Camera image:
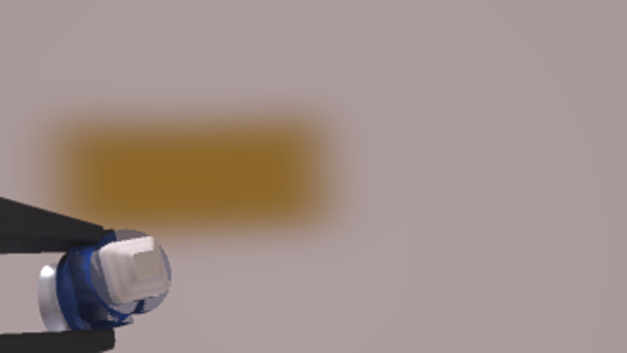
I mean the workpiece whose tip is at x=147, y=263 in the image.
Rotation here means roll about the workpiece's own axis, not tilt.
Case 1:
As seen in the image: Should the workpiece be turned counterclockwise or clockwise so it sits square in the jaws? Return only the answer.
Clockwise
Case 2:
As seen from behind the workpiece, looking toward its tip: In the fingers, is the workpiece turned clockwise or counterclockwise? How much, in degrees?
Clockwise, 10°
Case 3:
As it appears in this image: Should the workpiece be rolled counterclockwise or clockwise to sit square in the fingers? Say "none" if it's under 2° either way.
Clockwise
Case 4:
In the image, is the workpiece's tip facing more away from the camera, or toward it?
Toward
